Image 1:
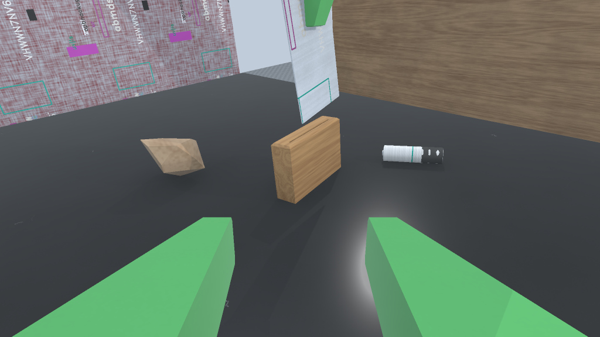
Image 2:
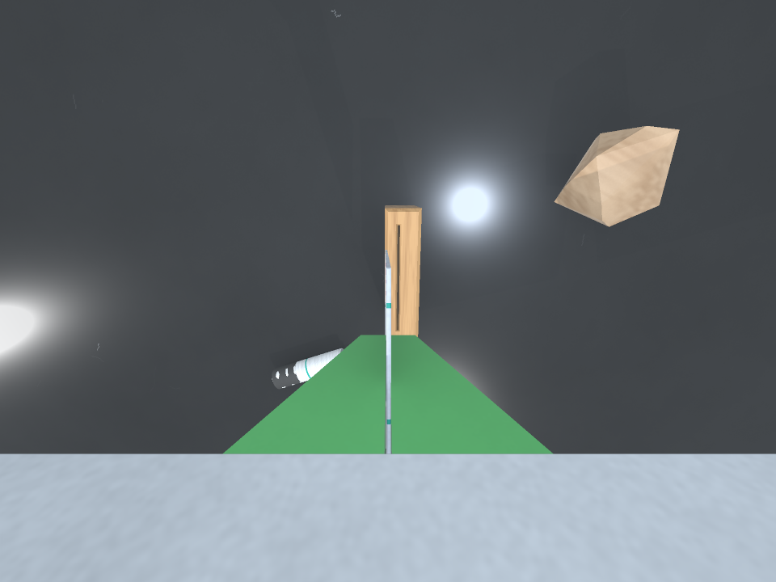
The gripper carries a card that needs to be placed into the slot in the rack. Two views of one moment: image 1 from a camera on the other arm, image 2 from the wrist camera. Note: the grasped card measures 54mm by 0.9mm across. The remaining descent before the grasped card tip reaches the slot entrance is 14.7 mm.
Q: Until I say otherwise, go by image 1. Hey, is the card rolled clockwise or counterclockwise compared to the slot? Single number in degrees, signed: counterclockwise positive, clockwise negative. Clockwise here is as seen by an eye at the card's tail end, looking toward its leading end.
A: 0.0

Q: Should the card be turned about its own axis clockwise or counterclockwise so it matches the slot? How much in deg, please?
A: 0.0°

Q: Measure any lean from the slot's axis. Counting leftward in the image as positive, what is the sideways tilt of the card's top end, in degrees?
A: 4.3°

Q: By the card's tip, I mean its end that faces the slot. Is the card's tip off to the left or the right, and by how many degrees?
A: The right, 4.3°

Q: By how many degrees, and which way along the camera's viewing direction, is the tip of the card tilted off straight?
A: 5.6° away from the camera

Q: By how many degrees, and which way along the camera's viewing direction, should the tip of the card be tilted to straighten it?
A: 5.6° toward the camera

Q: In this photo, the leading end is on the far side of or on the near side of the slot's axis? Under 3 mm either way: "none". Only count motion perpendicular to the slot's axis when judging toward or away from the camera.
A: Far side

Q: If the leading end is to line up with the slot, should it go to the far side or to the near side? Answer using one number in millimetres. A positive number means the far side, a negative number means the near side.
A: -4.4

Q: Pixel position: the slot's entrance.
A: (309, 129)

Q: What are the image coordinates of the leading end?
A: (321, 109)

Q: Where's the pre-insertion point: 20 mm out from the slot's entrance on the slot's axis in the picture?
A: (308, 105)

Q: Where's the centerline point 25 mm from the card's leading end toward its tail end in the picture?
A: (317, 77)

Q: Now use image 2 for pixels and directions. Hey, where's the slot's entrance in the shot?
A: (398, 280)

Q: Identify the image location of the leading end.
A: (386, 307)

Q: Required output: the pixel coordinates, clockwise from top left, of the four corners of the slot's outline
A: (397, 227), (400, 227), (399, 328), (396, 328)

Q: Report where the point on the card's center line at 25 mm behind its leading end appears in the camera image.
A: (386, 322)

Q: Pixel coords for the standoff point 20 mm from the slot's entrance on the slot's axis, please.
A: (399, 291)

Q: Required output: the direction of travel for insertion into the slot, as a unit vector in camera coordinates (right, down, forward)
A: [0.00, -0.29, 0.96]

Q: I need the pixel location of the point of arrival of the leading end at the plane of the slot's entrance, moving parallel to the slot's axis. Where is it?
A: (386, 298)

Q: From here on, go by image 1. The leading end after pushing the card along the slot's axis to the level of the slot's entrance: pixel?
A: (322, 127)
